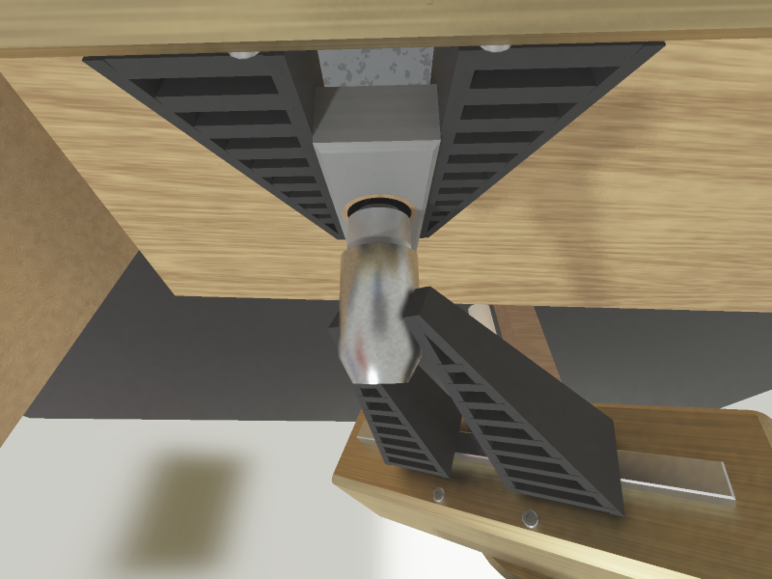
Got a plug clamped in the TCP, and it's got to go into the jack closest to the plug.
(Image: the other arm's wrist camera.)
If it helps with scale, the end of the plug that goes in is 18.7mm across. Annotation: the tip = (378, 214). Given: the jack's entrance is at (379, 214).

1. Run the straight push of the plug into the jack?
Yes. It's lined up and straight, so guide it straight in.
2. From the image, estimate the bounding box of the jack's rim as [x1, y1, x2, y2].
[347, 197, 411, 228]
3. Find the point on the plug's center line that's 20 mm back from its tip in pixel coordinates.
(379, 278)
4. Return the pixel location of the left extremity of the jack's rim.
(347, 214)
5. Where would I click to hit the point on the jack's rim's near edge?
(379, 197)
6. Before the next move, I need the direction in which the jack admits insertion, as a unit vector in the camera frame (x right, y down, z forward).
[-0.02, -0.97, 0.25]
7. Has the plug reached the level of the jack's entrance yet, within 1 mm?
yes
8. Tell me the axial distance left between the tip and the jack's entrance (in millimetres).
0.2
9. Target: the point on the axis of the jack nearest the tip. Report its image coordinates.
(379, 214)
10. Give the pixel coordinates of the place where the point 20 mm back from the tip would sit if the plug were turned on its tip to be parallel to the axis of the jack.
(379, 278)
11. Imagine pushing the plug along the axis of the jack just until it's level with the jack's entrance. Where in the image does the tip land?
(378, 214)
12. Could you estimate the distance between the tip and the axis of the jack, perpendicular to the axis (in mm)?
0.3
